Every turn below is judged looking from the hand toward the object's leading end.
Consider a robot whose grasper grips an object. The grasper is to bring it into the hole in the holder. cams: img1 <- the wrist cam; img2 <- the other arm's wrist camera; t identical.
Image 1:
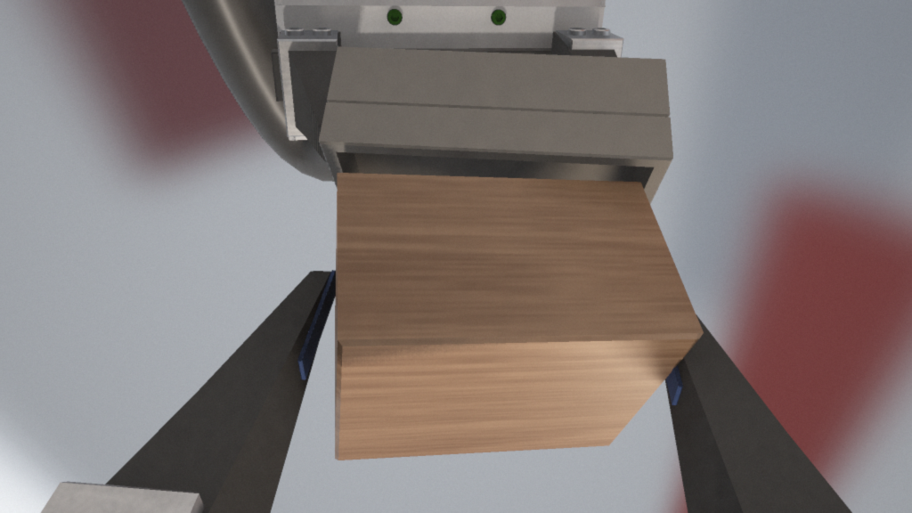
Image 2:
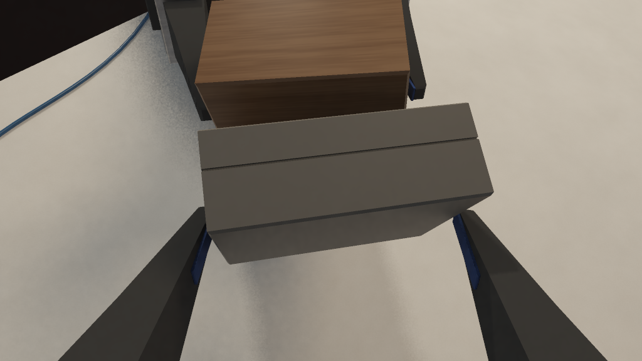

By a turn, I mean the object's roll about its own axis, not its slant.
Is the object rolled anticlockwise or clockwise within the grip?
clockwise
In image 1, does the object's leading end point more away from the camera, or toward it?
away
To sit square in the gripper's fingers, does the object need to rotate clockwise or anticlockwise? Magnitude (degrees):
anticlockwise, 10 degrees
